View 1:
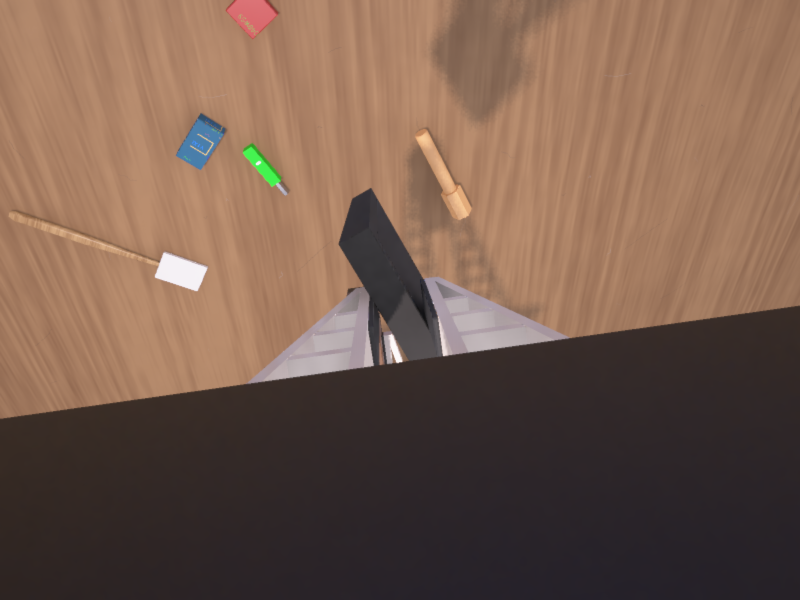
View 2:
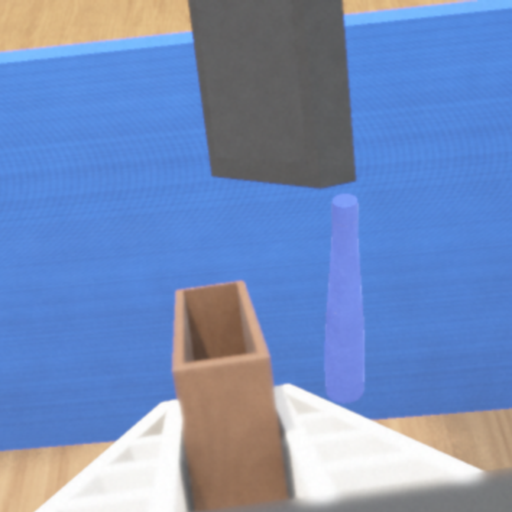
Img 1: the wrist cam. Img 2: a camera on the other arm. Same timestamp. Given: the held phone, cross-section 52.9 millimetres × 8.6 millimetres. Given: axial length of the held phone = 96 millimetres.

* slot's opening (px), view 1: (368, 369)
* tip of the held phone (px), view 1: (394, 250)
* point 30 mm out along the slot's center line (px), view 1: (367, 395)
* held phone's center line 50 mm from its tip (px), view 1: (399, 280)
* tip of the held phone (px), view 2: (276, 179)
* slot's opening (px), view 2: (214, 316)
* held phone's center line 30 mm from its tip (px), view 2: (260, 36)
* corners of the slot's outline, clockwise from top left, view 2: (183, 290), (236, 282), (258, 353), (182, 364)
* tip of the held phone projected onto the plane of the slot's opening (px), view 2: (284, 252)
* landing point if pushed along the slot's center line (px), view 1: (393, 244)
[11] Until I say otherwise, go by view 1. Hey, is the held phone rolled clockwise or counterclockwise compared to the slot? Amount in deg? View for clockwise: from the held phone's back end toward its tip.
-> counterclockwise, 23 deg
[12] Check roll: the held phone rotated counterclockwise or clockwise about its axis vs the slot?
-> counterclockwise
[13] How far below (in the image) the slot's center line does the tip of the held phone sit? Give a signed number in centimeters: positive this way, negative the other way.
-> -5.73
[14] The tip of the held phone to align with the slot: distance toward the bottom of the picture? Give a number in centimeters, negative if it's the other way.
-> 5.73
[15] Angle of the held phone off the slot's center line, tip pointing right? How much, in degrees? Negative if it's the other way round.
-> 0
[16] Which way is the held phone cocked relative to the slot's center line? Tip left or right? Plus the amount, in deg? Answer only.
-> 0 deg
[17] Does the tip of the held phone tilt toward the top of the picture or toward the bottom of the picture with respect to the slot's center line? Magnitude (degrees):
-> up, 2 deg
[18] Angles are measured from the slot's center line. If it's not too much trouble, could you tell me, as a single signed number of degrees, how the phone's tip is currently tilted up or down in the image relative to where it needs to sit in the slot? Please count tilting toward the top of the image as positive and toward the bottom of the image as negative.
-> +2°
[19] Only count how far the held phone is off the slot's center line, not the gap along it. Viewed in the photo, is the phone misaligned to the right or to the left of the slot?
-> Right
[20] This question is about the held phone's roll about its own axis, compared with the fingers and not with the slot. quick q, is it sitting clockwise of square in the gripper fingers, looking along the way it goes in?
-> no
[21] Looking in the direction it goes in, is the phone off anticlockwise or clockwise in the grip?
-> anticlockwise
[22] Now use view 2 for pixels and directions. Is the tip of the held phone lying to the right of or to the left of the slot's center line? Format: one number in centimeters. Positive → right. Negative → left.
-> 1.56
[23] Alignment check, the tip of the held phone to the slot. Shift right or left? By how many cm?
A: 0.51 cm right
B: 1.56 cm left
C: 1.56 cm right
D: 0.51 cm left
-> B
